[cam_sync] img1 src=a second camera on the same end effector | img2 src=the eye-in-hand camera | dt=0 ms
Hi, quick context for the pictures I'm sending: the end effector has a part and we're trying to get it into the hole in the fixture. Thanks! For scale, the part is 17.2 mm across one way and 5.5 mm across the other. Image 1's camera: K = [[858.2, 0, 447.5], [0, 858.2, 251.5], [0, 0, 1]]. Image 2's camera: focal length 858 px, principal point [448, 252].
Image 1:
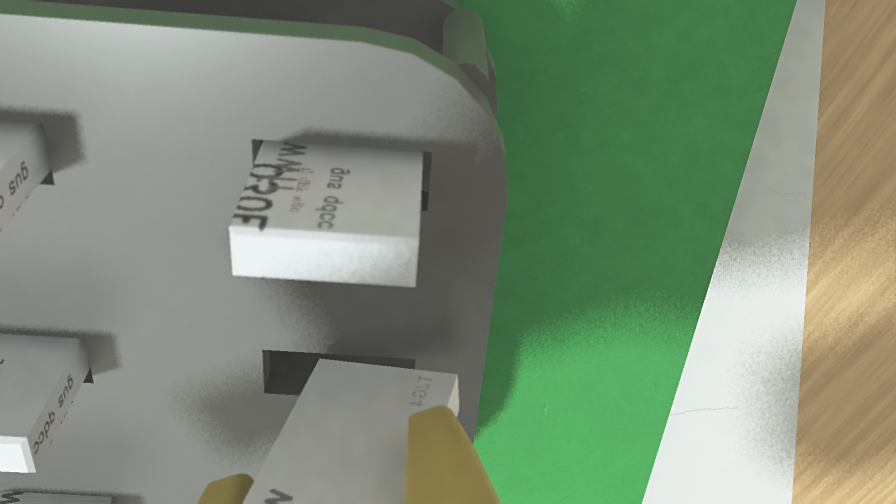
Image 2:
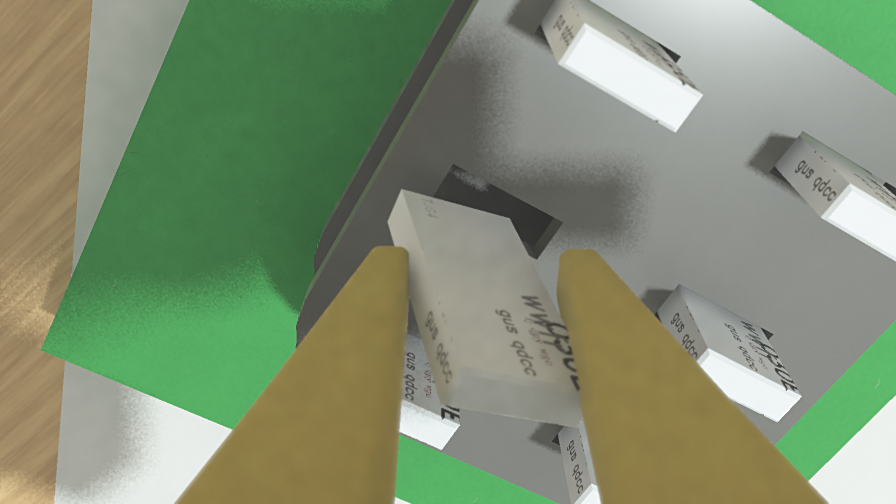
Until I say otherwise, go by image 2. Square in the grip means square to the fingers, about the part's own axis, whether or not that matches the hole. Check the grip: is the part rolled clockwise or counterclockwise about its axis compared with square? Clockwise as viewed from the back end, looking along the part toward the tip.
Clockwise
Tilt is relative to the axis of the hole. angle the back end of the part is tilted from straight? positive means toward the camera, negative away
-7°
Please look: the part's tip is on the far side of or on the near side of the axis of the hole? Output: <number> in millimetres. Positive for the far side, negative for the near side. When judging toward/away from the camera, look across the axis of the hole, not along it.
-1
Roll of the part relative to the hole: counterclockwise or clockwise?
Counterclockwise
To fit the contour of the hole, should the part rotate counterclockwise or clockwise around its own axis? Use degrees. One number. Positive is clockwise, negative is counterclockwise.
7
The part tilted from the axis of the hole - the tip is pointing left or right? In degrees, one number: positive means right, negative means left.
-11
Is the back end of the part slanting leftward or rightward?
It slants rightward.
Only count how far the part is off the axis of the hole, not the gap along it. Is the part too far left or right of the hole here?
left
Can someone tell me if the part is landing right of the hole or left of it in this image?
It's landing left of it.
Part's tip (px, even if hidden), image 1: [390, 380]
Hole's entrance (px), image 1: [338, 376]
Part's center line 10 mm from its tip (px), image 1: [366, 439]
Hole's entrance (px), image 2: [496, 213]
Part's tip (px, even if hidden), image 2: [448, 218]
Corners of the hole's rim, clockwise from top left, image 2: [453, 163], [563, 222], [536, 259], [428, 204]
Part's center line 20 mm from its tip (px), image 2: [481, 299]
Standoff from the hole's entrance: 3 mm
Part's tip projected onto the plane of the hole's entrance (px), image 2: [448, 208]
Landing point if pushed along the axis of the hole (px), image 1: [391, 362]
